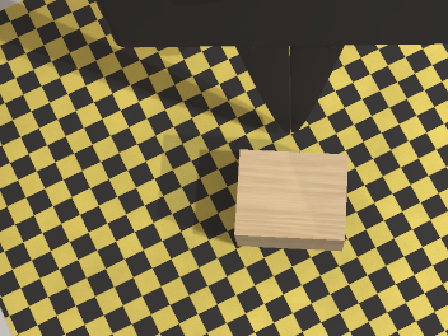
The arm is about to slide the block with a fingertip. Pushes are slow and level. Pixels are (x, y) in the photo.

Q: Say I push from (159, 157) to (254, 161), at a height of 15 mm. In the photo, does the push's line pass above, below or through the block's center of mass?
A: Above it

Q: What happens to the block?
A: It slides, and turns clockwise by about 10° (seen from above).
